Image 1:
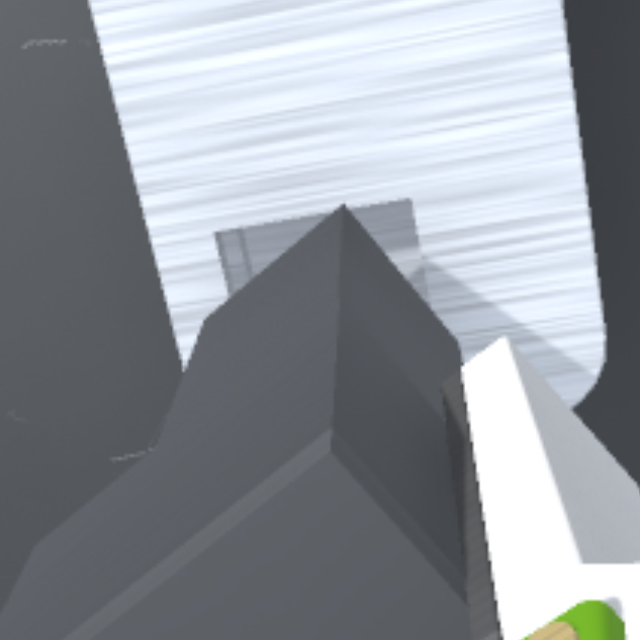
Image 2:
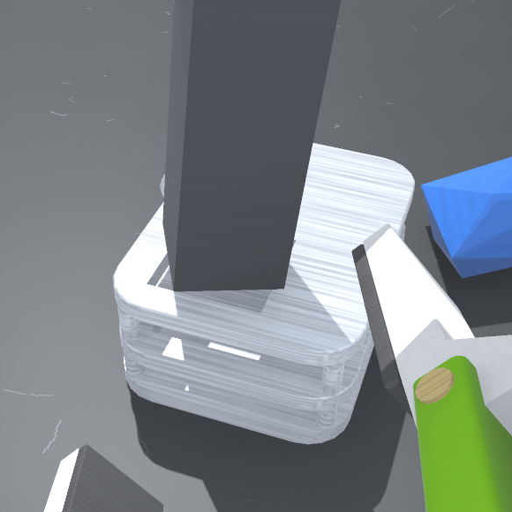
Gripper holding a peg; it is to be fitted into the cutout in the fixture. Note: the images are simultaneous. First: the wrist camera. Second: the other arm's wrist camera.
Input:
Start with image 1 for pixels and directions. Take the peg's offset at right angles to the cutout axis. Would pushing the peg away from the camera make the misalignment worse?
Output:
Yes
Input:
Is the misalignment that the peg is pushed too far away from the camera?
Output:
Yes
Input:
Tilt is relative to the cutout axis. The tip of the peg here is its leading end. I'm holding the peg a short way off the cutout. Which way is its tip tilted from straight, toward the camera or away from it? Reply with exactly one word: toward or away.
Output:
away
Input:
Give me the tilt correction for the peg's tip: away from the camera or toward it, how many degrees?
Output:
Toward the camera, 5°
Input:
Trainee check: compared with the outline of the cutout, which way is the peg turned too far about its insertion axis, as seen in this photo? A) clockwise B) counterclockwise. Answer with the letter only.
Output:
B
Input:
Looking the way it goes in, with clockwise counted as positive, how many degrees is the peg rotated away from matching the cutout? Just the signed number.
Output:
-29
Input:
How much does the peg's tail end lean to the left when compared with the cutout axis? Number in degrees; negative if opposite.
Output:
-3
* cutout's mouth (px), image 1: (331, 310)
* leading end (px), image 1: (332, 330)
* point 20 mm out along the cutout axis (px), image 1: (318, 356)
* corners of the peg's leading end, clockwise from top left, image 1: (204, 318), (343, 202), (458, 342), (321, 450)
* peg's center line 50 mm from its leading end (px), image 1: (324, 441)
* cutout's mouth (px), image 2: (224, 261)
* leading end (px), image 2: (221, 254)
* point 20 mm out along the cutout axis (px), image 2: (224, 199)
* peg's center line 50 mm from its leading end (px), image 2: (243, 73)
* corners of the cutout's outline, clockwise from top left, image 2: (191, 215), (296, 240), (260, 313), (146, 284)
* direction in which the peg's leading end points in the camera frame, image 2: [-0.13, 0.71, 0.69]
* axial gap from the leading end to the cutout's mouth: 3.7 mm
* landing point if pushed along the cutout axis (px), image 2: (221, 265)
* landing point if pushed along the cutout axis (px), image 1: (334, 322)
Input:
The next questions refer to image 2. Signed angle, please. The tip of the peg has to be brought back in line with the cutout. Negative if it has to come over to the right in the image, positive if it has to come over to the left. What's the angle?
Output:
-6°
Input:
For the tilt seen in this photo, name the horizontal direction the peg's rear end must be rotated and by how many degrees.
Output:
Left, 6°
